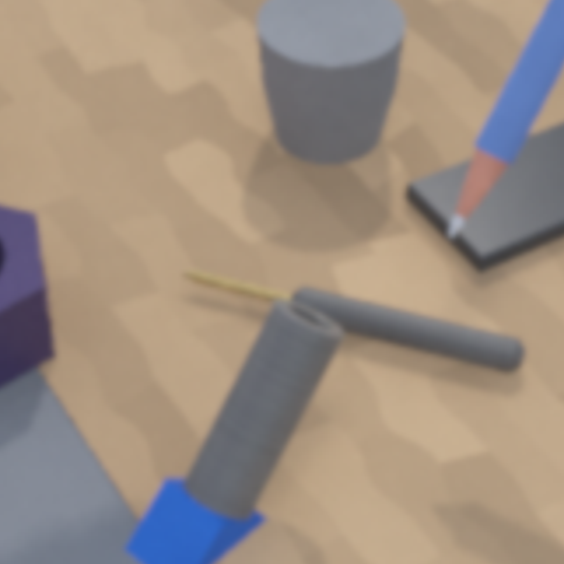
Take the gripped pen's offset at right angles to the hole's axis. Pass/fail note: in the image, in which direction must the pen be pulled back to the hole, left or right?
Left
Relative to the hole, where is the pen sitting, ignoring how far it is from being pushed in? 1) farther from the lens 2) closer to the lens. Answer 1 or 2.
1
